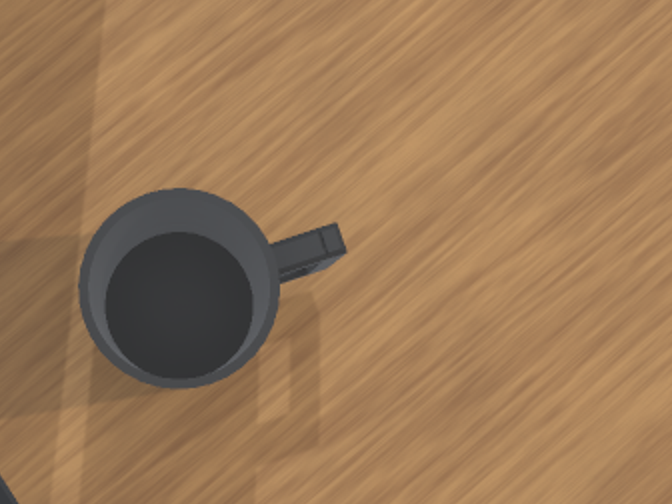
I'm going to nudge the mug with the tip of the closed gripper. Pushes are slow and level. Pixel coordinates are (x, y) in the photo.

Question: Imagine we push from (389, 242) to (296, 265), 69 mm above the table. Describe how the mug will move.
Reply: It slides along with almost no turn.
